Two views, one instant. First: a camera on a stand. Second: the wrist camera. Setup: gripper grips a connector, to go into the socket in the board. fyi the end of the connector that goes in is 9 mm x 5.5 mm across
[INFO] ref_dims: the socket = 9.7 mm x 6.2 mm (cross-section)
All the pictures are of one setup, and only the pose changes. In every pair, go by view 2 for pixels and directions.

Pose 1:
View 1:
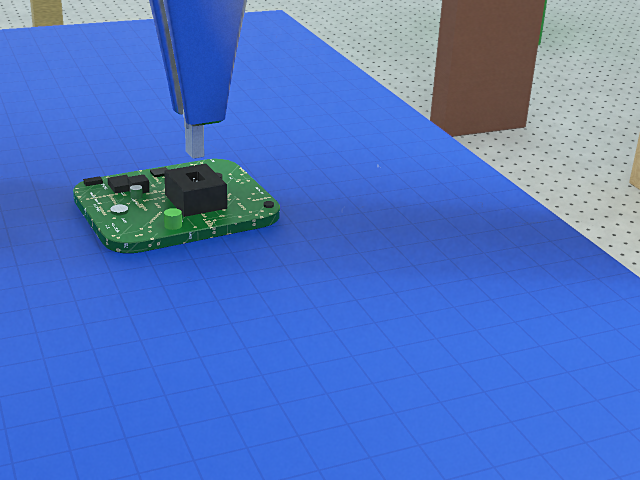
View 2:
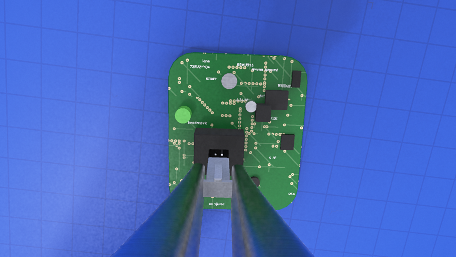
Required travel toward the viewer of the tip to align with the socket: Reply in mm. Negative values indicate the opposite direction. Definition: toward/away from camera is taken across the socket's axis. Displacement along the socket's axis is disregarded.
0.0
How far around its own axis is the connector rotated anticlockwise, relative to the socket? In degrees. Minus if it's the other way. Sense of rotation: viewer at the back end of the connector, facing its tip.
0
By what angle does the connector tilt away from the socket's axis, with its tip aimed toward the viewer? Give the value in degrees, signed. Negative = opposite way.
0
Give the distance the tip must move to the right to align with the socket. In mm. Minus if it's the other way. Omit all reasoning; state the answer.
0.0
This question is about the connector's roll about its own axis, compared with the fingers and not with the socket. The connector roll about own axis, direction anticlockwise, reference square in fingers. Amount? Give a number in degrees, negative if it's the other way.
0
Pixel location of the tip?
[218, 163]
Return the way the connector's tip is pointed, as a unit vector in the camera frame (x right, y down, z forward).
[-0.02, -0.24, 0.97]

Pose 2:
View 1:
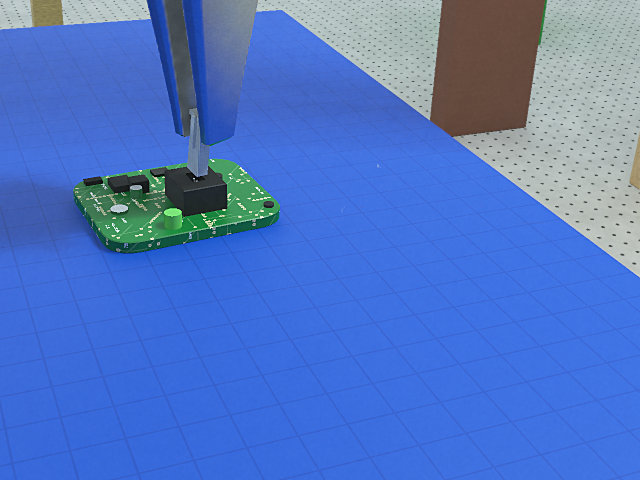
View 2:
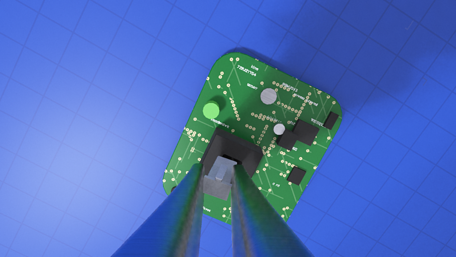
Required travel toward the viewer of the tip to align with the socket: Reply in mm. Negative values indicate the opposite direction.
-1.1
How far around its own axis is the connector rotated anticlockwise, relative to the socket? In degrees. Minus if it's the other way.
8
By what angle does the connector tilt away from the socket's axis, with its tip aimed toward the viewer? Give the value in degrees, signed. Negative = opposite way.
-2
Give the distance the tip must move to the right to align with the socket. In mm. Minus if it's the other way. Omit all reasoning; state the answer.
2.0
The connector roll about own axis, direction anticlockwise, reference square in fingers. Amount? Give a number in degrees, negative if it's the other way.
-15
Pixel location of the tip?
[225, 164]
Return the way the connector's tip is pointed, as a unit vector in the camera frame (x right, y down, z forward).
[0.12, -0.22, 0.97]
